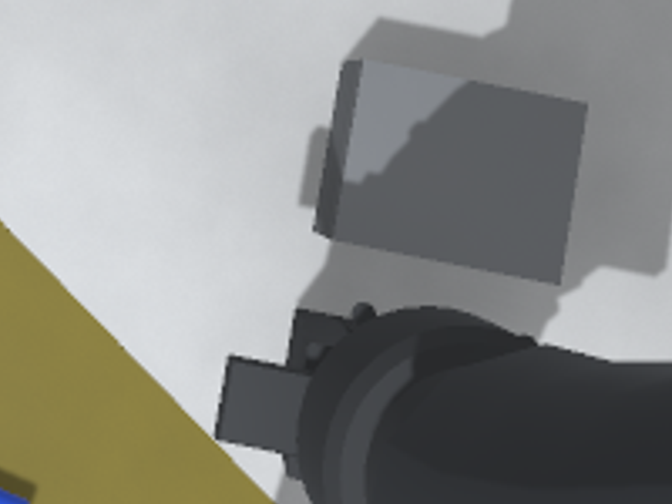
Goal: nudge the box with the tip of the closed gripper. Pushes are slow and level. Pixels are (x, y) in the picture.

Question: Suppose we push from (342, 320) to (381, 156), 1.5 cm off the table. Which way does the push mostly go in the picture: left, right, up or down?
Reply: up

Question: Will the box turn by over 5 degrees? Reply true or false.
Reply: true
